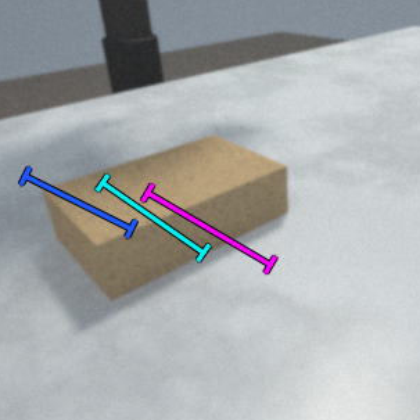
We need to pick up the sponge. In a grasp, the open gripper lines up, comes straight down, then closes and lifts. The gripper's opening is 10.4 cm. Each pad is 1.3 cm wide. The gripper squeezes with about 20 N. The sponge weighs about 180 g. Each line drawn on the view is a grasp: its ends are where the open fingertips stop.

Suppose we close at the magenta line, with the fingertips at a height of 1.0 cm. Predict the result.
A finger hits the sponge on the way in.
